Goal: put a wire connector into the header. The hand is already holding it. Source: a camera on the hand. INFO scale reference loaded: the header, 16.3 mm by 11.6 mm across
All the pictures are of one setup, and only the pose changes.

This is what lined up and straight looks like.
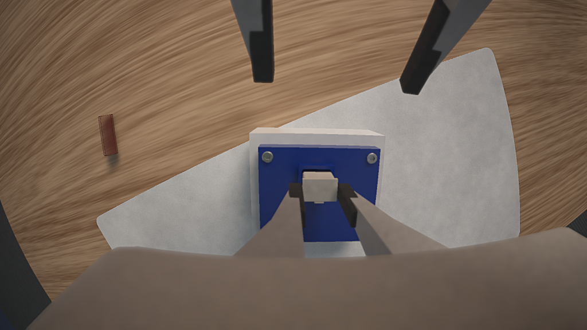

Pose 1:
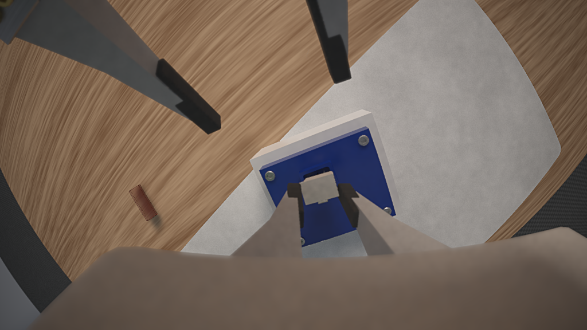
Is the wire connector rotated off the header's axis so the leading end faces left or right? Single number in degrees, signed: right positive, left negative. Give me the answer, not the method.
4
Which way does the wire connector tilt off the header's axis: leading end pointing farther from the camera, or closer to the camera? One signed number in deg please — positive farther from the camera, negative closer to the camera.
9
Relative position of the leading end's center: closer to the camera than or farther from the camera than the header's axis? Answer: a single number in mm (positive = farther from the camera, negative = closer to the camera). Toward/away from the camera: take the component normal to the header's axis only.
-1
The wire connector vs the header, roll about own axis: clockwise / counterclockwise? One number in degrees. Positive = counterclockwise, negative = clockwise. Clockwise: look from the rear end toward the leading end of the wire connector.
-4
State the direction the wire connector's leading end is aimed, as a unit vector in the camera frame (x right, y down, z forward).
[0.18, -0.11, 0.98]

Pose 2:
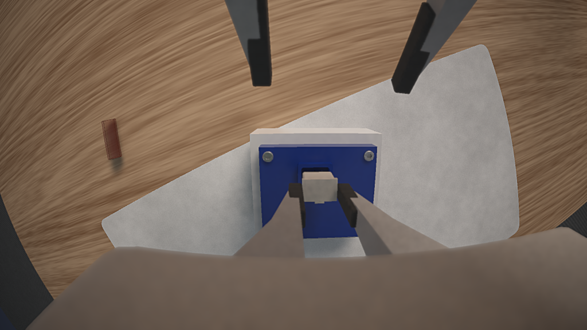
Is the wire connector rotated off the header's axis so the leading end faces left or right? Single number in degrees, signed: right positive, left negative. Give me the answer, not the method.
0
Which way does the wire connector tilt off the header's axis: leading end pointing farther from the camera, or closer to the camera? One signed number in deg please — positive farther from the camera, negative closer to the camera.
0
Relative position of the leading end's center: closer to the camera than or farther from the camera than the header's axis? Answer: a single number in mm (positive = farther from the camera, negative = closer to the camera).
0
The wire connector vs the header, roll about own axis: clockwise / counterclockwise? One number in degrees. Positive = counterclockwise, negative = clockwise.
0
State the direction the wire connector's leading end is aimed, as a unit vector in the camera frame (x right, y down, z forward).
[-0.01, -0.24, 0.97]

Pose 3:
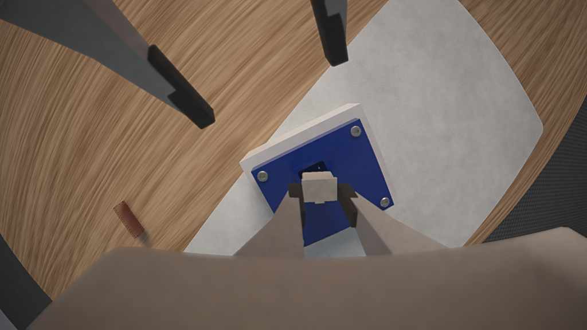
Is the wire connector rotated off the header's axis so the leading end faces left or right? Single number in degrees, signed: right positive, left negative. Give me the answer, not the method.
0
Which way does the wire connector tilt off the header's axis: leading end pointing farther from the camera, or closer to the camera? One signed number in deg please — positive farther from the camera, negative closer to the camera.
0
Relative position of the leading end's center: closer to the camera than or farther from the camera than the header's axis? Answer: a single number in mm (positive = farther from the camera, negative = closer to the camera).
2
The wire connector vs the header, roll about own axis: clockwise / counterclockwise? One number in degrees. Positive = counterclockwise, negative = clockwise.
-24
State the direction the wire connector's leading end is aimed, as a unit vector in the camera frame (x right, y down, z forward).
[-0.01, -0.24, 0.97]

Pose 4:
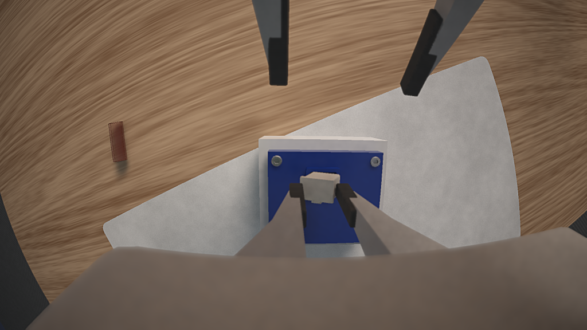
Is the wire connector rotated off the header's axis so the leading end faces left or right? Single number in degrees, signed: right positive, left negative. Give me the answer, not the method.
25
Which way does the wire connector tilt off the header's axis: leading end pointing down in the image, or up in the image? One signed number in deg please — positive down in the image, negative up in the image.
-1
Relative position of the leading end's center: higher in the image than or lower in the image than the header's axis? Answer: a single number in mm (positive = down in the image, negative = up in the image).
-2
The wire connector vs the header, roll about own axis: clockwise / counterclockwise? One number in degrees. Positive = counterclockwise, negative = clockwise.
0
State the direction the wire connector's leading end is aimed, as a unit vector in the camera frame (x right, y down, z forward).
[0.42, -0.18, 0.89]

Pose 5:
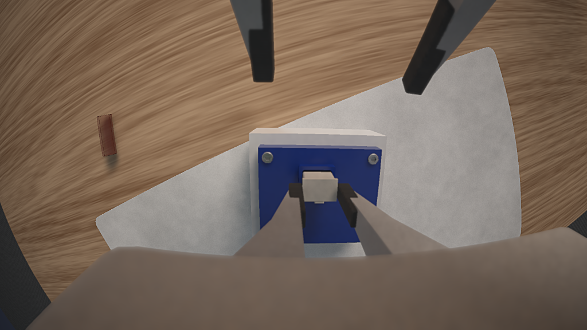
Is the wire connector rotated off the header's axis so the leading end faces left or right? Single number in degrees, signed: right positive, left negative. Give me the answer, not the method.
0
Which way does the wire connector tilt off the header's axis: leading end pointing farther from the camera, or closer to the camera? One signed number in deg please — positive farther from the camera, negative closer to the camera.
0
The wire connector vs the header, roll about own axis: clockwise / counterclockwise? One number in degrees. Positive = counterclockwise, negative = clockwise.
0
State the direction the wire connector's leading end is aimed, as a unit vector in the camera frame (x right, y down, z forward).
[-0.01, -0.24, 0.97]

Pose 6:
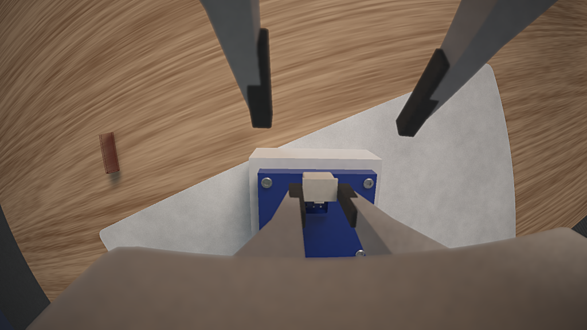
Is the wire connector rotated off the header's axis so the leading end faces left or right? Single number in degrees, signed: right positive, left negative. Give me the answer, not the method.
-1
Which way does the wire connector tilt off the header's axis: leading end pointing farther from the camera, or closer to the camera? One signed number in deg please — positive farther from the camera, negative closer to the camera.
0
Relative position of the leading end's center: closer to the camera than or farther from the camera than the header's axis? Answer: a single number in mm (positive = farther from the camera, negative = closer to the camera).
-14
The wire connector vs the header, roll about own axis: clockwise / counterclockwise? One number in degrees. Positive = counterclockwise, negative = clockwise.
0
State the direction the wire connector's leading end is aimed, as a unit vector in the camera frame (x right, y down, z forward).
[-0.02, -0.23, 0.97]

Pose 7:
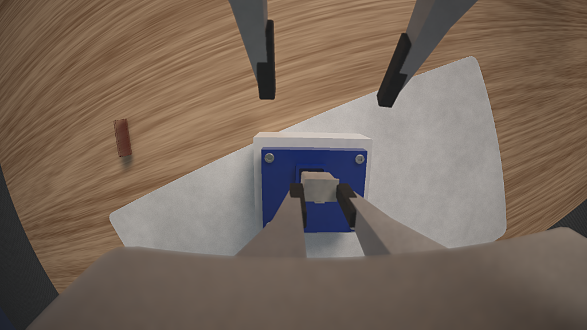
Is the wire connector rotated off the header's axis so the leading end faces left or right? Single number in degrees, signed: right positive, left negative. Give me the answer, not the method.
-6
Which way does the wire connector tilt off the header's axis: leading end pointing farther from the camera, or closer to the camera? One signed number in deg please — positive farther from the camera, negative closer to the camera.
-2
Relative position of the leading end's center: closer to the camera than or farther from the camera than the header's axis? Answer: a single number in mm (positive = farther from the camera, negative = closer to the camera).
-5
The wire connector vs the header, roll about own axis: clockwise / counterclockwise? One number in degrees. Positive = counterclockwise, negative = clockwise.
-3
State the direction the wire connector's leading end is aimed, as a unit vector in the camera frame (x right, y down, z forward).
[-0.12, -0.24, 0.96]
